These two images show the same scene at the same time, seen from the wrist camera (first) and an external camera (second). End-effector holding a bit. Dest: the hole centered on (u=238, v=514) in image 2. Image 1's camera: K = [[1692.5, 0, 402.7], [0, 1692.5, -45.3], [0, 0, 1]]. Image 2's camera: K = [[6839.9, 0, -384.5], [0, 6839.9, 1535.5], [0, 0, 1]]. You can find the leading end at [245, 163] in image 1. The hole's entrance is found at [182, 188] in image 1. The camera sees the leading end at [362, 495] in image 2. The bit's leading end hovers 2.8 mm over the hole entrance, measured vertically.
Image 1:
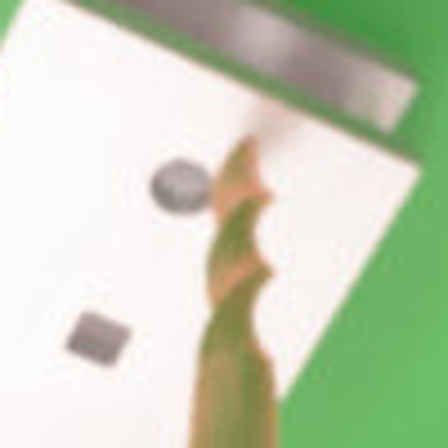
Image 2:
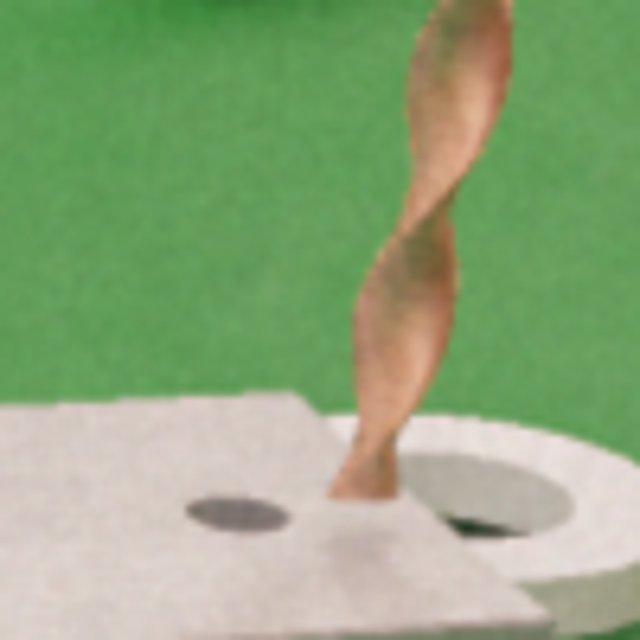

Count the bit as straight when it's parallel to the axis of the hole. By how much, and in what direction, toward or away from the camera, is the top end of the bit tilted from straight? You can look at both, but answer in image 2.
3° away from the camera

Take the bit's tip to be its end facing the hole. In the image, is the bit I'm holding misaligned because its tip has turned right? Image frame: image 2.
No

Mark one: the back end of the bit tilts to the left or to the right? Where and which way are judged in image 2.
right

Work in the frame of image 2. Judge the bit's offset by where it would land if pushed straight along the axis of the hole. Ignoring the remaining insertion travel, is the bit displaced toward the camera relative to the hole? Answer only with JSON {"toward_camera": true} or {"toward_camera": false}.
{"toward_camera": true}

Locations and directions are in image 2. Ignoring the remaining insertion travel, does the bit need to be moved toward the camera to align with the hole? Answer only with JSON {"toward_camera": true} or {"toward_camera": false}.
{"toward_camera": false}

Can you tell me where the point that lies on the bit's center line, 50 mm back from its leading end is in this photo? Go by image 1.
[235, 374]

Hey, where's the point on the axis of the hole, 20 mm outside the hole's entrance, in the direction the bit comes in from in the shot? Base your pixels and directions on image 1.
[163, 277]

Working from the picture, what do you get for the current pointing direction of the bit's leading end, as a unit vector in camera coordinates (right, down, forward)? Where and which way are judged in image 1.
[-0.07, -0.27, 0.96]

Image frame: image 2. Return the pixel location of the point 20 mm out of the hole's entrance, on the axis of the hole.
[264, 266]

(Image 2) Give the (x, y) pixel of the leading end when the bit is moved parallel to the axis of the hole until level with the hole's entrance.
[359, 530]

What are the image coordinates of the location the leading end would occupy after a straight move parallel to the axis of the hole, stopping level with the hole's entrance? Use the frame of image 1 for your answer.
[247, 151]

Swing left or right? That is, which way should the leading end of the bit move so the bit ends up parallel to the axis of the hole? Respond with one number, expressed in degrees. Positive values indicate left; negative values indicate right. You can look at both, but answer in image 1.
-2

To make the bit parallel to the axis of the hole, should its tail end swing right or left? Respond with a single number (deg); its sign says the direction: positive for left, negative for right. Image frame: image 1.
2
